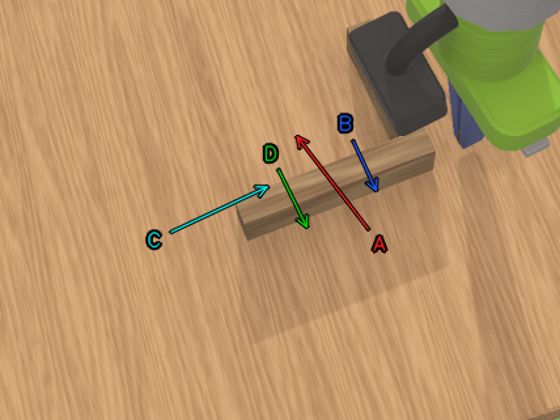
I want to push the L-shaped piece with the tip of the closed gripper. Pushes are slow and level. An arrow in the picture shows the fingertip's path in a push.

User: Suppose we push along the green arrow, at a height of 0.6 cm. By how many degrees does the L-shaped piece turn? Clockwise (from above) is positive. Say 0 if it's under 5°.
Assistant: -23
